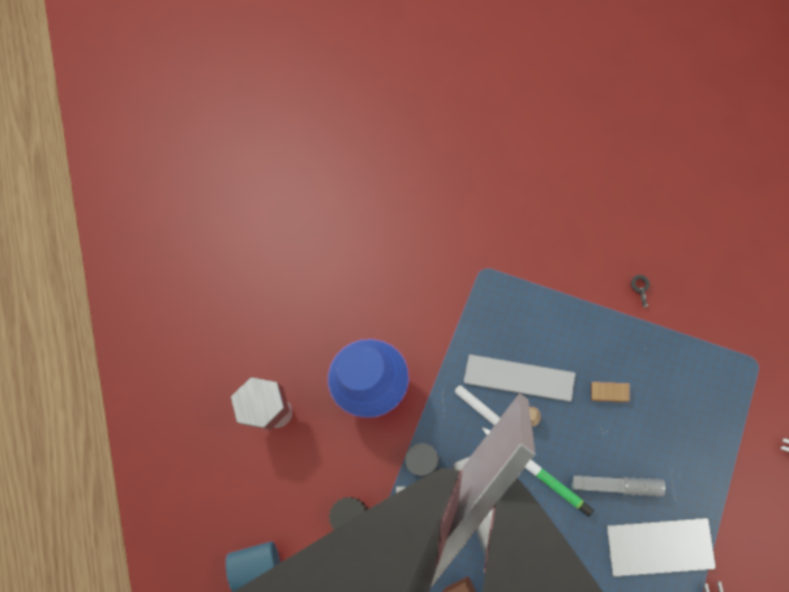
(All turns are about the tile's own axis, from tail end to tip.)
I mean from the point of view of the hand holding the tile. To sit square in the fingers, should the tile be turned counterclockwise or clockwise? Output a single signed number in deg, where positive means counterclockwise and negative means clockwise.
30
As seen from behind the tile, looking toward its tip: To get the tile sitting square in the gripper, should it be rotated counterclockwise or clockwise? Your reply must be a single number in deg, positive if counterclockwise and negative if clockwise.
30
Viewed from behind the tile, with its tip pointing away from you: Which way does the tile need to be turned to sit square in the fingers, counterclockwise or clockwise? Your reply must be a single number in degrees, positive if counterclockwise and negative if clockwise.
30
